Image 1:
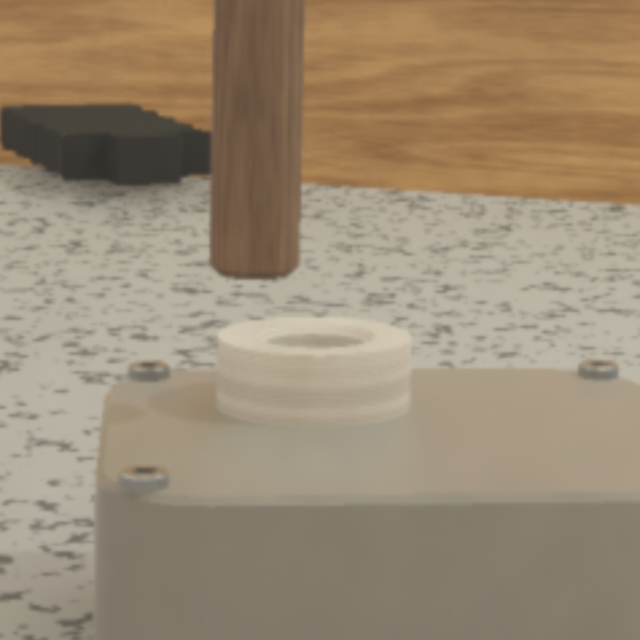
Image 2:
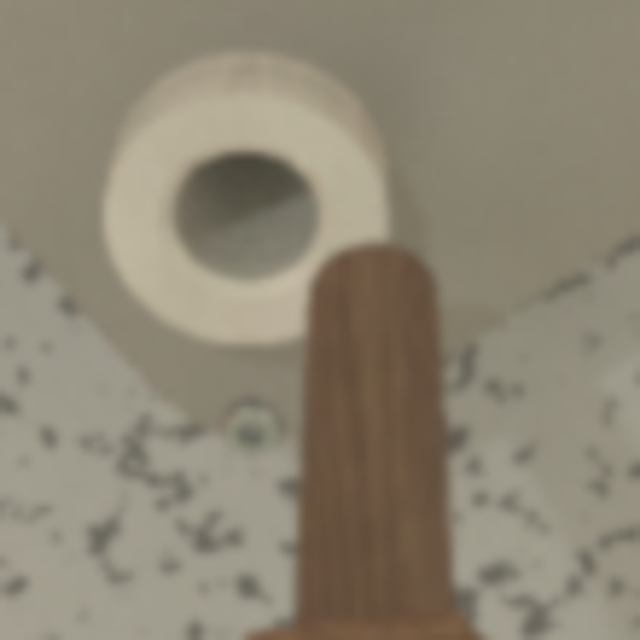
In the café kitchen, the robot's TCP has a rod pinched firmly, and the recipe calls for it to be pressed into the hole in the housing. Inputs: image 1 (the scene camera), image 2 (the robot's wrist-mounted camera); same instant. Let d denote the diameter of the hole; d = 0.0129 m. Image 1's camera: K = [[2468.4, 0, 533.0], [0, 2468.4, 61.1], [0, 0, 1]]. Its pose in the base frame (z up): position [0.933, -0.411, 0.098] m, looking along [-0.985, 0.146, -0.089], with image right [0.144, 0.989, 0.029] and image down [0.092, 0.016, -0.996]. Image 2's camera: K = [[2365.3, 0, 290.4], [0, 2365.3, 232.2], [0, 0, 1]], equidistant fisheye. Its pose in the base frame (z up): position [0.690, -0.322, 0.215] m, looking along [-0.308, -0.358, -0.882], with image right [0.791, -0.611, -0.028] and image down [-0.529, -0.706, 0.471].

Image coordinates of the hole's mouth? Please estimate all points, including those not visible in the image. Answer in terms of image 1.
[315, 335]
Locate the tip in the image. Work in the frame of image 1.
[254, 273]
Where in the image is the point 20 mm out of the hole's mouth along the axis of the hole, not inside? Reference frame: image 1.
[318, 178]
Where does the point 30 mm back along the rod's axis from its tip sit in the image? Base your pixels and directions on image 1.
[258, 28]
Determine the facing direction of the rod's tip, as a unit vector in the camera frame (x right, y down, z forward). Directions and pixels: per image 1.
[-0.03, 1.00, 0.09]
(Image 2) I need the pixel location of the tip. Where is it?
[373, 294]
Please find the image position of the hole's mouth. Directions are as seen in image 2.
[245, 222]
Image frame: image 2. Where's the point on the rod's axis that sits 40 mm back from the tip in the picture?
[374, 582]
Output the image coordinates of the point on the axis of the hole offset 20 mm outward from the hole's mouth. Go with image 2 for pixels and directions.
[234, 341]
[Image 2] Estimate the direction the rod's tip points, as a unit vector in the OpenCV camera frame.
[0.03, -0.47, 0.88]
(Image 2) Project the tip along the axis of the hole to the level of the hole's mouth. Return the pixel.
[373, 241]
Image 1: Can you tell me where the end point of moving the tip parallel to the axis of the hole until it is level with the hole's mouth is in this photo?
[252, 348]
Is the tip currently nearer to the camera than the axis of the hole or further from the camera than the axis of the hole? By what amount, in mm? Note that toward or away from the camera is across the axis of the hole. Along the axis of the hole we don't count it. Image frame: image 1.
Nearer, 8.1 mm
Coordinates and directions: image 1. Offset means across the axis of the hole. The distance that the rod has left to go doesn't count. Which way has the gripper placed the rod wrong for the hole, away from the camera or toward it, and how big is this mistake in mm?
Toward the camera, 8.1 mm.
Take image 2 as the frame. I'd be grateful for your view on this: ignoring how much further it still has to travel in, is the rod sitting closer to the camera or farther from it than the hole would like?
farther
